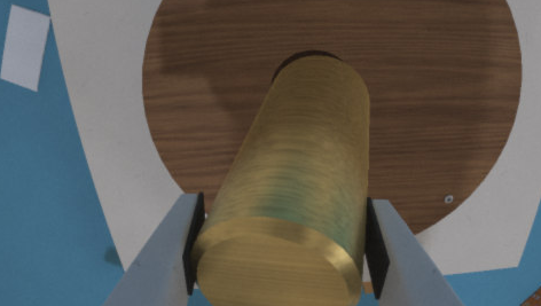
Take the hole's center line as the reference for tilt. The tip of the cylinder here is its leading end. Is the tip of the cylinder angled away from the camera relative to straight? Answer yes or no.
no

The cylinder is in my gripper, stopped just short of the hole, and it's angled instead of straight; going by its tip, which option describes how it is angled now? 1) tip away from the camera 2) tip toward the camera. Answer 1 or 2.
2

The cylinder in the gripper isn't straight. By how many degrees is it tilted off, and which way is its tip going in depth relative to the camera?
2°, tip toward the camera

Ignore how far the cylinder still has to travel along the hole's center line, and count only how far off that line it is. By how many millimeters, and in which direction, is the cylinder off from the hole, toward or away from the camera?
4.5 mm toward the camera

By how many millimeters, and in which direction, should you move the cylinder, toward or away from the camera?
4.5 mm away from the camera

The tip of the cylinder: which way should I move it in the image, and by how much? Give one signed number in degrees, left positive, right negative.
12°

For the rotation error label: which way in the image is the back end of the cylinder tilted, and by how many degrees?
Left, 12°

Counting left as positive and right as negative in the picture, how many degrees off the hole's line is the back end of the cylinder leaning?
12°

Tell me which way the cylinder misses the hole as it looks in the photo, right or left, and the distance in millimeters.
Right, 1.6 millimeters

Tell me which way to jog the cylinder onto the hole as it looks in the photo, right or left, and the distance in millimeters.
Left, 1.6 millimeters
